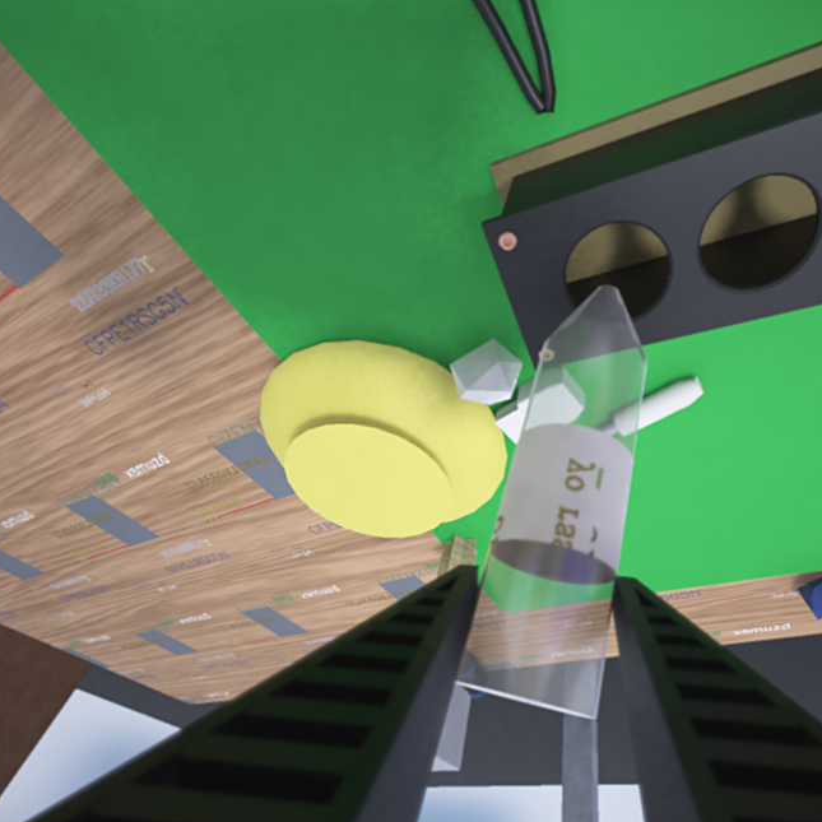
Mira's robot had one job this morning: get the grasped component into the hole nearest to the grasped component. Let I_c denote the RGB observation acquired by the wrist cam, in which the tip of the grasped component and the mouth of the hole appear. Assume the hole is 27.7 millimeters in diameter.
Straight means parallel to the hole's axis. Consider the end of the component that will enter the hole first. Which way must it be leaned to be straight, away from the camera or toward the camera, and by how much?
Away from the camera, 15°
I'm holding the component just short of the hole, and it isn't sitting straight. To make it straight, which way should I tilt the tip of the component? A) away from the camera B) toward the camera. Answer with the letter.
A
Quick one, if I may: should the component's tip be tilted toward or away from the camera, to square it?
Away
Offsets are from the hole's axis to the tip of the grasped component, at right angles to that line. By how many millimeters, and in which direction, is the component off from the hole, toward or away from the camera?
3 mm away from the camera
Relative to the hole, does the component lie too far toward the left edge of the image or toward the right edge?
It lies too far toward the left edge.
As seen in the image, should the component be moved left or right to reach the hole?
Right
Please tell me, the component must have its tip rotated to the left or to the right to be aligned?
To the left.
